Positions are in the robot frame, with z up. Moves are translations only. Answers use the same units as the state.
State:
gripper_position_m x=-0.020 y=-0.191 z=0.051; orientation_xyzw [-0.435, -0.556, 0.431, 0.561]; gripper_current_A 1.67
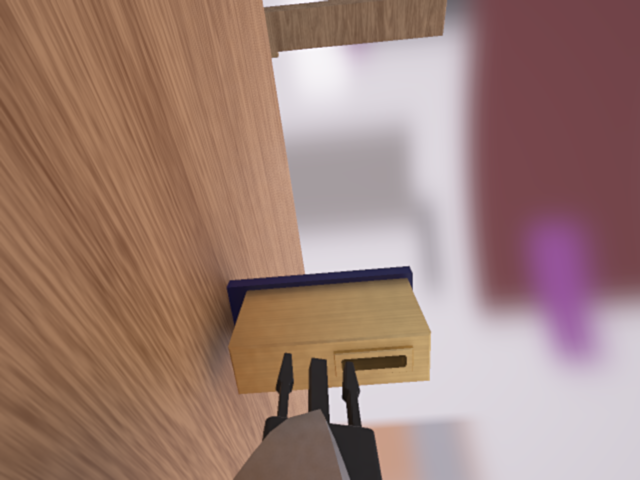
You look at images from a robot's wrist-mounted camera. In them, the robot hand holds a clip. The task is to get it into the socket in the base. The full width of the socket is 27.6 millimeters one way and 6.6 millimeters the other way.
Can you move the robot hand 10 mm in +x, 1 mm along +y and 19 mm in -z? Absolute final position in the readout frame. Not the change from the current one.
x=-0.010 y=-0.190 z=0.032
